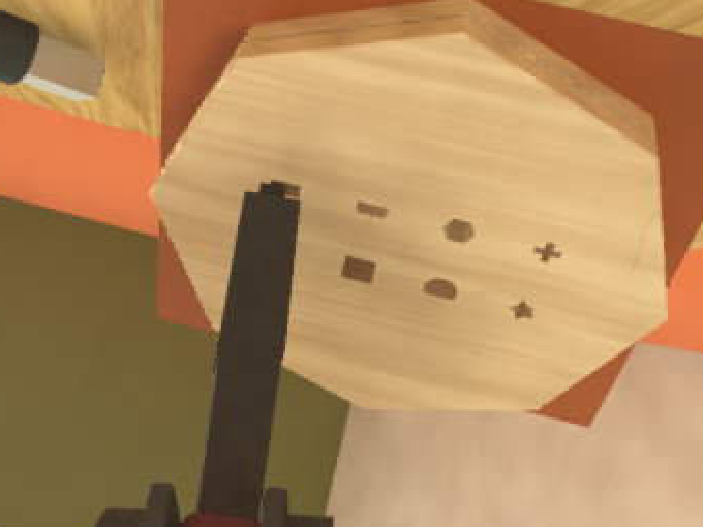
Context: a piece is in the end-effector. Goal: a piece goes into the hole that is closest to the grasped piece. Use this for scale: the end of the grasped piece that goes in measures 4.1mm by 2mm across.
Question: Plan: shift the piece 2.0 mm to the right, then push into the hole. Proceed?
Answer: No. Tilt the piece's tail end 9.2° to the left, pivoting on its tip. Turn it 3.9° anticlockwise, as seen from its tail end. Then make that move, and push it straight in.
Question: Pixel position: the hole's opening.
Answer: (285,189)
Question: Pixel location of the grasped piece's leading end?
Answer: (272,188)
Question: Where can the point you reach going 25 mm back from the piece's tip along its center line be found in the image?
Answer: (254,313)
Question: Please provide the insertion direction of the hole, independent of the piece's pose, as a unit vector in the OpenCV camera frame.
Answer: [0.19, -0.60, 0.78]
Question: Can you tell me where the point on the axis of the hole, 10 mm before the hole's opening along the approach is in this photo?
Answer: (269,232)
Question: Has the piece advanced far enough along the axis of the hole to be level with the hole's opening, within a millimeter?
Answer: yes
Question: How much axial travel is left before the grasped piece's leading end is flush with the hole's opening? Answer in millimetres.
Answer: 0.5 mm
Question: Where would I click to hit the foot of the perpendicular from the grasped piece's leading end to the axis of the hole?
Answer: (284,191)
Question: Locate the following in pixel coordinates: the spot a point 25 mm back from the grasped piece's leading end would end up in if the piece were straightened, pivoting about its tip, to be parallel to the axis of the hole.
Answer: (225,307)
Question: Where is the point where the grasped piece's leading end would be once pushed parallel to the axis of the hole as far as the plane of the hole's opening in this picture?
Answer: (273,186)
